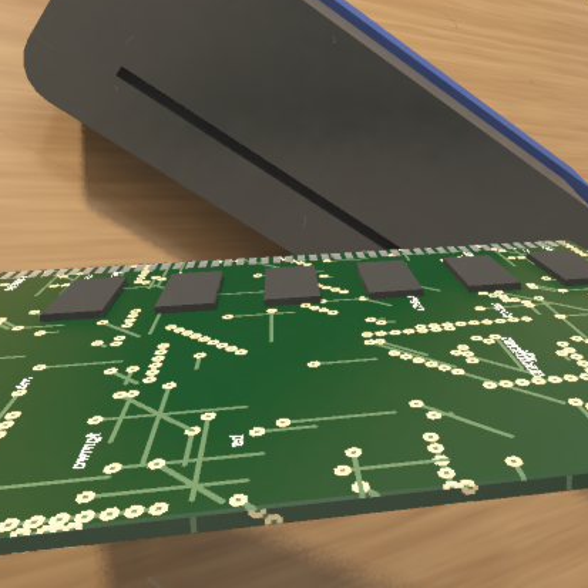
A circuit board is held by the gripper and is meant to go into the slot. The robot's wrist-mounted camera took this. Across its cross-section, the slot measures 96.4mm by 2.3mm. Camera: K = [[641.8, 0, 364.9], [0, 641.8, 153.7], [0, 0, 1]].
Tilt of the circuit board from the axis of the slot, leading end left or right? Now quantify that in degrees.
4° left

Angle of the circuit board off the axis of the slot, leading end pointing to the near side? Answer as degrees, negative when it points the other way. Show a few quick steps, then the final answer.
Leading end at (301, 259)
50 mm back along its center line: (324, 407)
If it were straight, that would be at (275, 502)
The difference has a component of 87.2 px to the near side
At about 8.43 px/mm, that's 87.2 / 8.43 = 10.3 mm
Its back end leans asin(10.3 / 50) = 12° that way, so its leading end points to the far side
So: -12

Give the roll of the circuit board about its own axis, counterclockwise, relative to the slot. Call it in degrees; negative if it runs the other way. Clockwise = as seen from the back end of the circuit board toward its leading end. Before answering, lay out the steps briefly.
Across its leading end, its midline runs from (19, 275) to (554, 244)
Matched to the slot, that would run from (63, 107) to (506, 389)
So it's rolled about 36° counterclockwise
So: 36

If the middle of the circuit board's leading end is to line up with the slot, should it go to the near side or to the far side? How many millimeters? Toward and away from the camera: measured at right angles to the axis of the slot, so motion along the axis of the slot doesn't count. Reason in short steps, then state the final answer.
Leading end at (301, 259), slot at (321, 202)
Gap along the axis ≈ 27.4 mm
Pushed straight in, it lands at (308, 198)
Its miss has a component of 2.9 px to the near side
Scale that way ≈ 4.38 px/mm
Offset = 2.9 / 4.38 = 0.7 mm
So: 0.7 mm to the far side

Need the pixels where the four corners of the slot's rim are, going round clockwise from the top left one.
(129, 71), (491, 307), (485, 314), (123, 80)

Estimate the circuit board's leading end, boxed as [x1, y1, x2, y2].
[18, 240, 554, 280]

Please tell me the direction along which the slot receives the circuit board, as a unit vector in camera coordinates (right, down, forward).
[-0.04, -0.31, 0.95]

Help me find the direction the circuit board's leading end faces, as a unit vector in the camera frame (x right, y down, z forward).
[-0.14, -0.12, 0.98]
